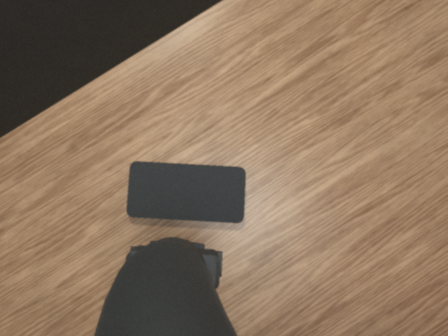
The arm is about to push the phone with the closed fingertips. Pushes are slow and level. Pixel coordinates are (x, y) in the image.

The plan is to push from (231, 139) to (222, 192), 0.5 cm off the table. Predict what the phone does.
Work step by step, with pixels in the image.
In the image, it goes mostly down.
The center of mass is at (186, 191).
The push's line passes right of the center of mass.
Pushing down, right of the center of mass, turns it clockwise.
Answer: It slides, and turns clockwise by about 25° (seen from above).
